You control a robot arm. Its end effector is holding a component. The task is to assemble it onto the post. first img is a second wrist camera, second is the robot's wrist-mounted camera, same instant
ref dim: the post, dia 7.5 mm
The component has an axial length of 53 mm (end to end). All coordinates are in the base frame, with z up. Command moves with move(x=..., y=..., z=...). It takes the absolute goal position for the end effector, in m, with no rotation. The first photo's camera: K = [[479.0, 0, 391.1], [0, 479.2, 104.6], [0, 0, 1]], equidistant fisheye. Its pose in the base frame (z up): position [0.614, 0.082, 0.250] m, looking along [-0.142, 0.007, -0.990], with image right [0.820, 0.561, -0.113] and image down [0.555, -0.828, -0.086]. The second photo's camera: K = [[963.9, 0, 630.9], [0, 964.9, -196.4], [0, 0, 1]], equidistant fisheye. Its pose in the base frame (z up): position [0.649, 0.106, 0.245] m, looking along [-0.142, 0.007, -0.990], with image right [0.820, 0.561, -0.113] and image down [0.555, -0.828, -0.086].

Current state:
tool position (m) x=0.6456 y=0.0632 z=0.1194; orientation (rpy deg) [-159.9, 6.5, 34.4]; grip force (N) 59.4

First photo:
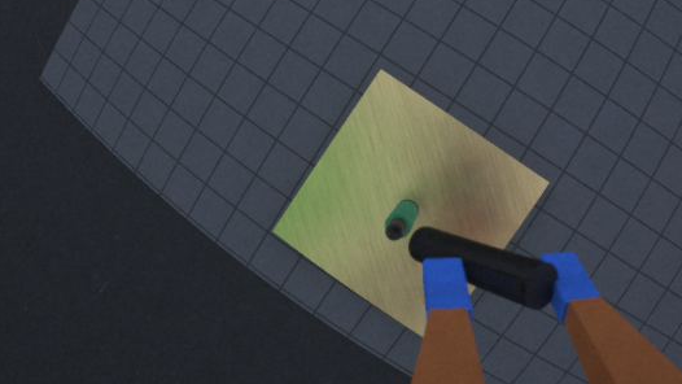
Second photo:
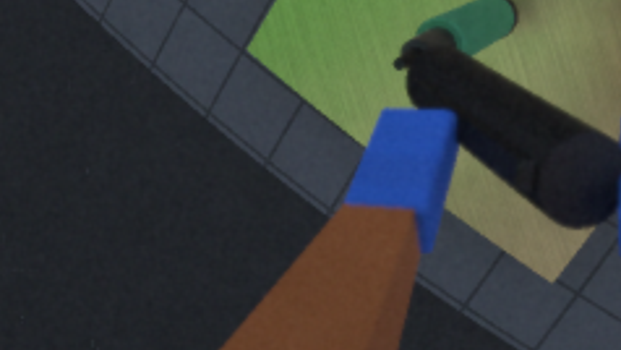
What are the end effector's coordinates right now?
x=0.6456 y=0.0632 z=0.1194
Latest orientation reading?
[-159.9, 6.5, 34.4]
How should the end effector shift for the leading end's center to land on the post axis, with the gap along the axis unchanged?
move(x=0.6355, y=0.0559, z=0.1194)
